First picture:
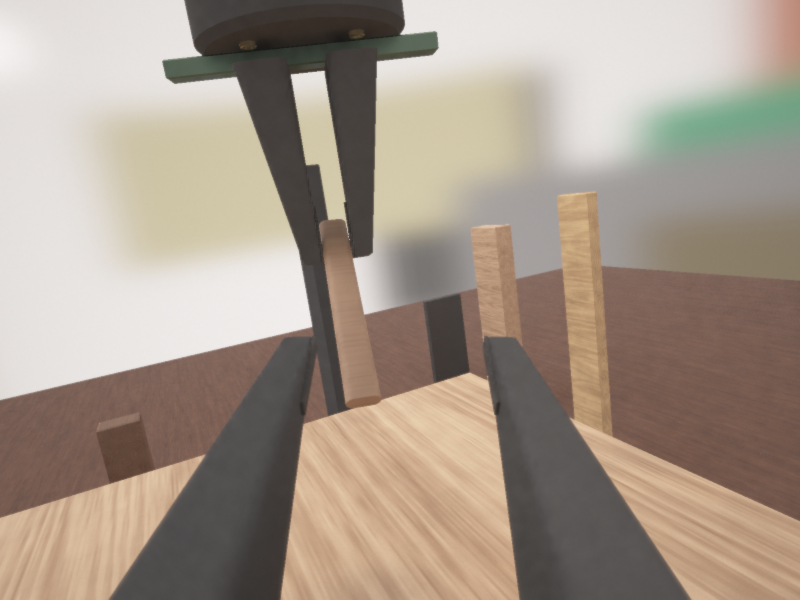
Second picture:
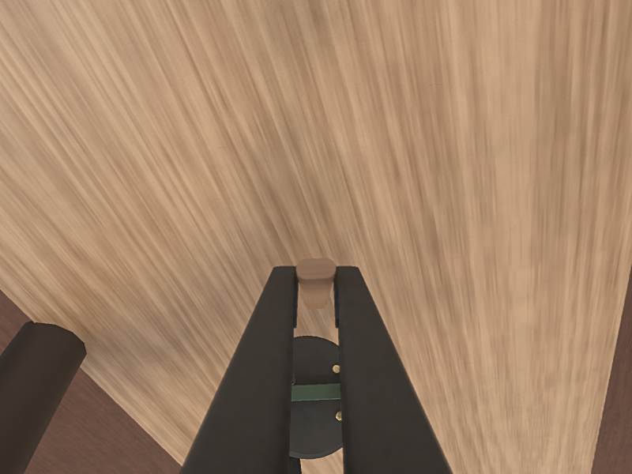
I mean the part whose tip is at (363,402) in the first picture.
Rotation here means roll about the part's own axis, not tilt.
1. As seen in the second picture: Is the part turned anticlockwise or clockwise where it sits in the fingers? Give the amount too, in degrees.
3° anticlockwise
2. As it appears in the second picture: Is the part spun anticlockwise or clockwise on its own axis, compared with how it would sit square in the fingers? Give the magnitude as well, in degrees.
3° anticlockwise
